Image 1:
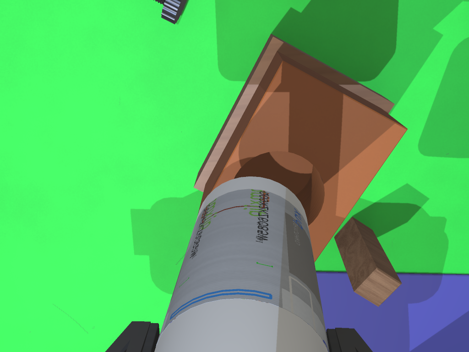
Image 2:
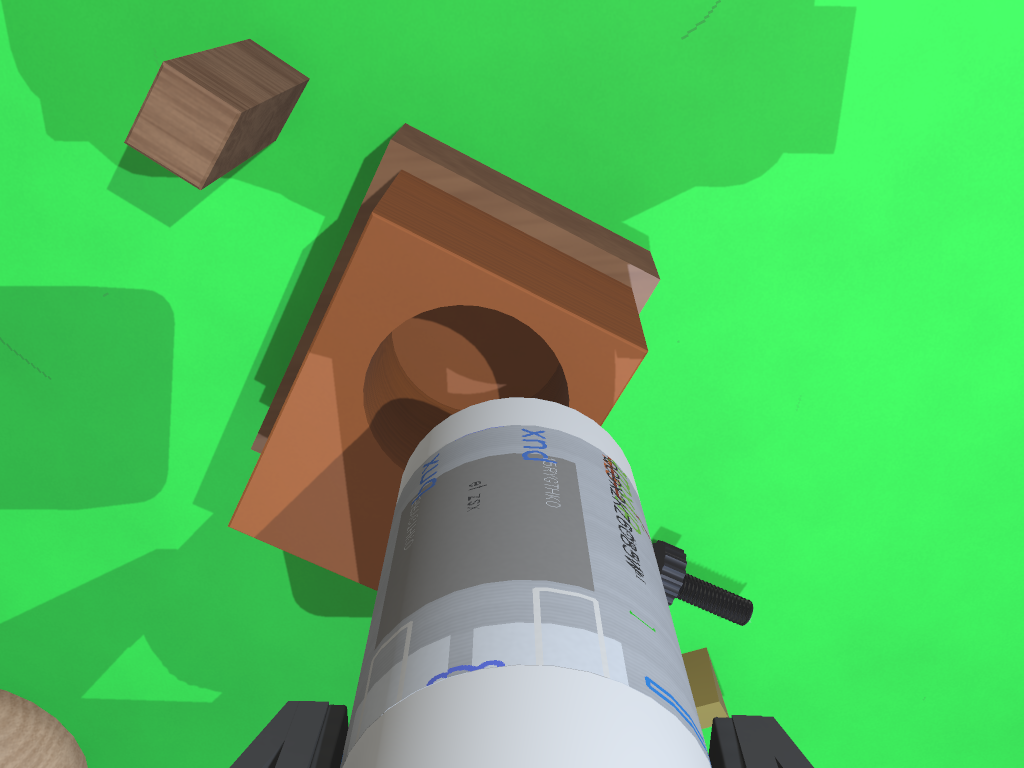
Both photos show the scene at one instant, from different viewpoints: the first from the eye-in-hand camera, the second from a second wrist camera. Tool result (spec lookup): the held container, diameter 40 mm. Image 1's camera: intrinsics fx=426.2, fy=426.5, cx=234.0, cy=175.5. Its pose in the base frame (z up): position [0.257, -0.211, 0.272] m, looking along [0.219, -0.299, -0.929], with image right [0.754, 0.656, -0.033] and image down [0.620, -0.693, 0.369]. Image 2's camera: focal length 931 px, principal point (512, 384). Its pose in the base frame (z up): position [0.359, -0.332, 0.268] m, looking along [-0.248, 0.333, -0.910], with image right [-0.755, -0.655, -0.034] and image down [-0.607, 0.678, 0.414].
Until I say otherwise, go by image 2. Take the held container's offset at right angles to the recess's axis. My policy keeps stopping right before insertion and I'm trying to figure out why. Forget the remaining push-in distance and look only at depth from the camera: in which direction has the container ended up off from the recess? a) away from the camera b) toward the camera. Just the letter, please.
a
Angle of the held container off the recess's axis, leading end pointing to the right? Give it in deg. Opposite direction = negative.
-2.2
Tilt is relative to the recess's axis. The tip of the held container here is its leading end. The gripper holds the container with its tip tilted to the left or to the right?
The tip is tilted to the left.
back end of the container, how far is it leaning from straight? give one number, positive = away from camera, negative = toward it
-1.9°
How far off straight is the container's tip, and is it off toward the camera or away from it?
1.9°, away from the camera
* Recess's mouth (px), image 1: (277, 195)
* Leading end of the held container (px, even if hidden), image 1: (252, 224)
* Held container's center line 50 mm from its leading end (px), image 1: (245, 319)
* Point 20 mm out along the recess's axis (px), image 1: (280, 216)
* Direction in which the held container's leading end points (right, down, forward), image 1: [0.07, -0.39, 0.92]
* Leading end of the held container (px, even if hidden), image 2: (517, 500)
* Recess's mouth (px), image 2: (465, 402)
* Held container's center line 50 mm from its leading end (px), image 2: (523, 709)
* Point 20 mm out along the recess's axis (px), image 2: (457, 450)
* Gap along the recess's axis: 32 mm
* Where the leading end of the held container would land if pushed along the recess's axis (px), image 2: (522, 416)
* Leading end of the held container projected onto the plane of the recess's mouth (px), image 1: (251, 189)
